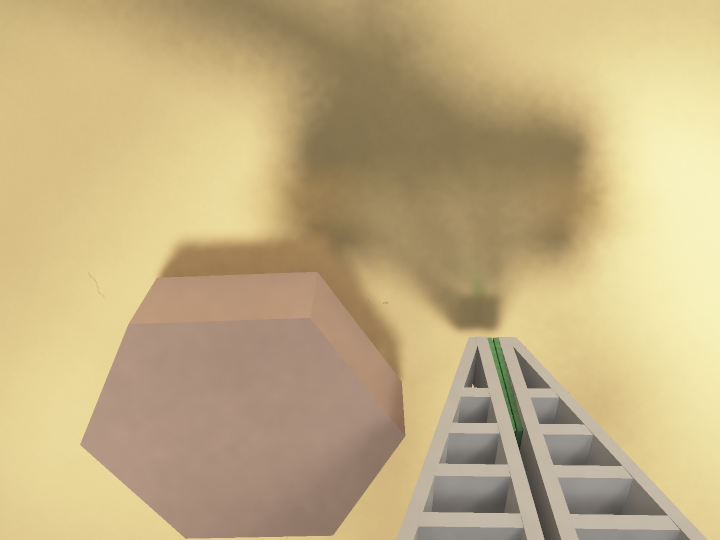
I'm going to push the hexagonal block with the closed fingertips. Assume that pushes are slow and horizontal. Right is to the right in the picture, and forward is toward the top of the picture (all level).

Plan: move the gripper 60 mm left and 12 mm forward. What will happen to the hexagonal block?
It slides, and turns counterclockwise by about 35° (seen from above).

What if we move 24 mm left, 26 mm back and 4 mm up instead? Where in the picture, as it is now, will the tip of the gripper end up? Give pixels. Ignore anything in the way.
[380, 456]
